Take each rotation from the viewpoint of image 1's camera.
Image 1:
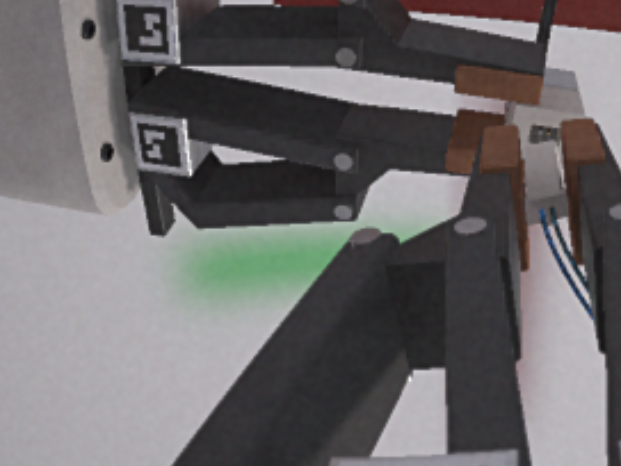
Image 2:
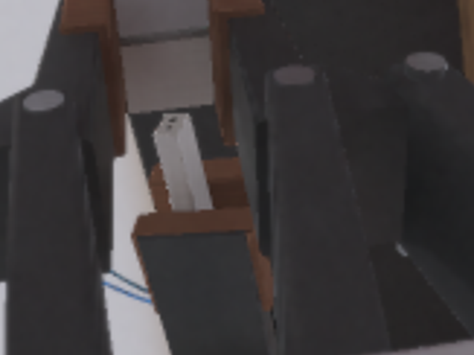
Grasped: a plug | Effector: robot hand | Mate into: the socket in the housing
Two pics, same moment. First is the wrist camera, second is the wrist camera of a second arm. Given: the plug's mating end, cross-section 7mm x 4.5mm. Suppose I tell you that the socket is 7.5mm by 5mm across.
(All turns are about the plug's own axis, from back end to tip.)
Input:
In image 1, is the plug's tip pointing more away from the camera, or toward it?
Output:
away

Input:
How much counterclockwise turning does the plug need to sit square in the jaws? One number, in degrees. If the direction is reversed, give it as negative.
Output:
-8.9
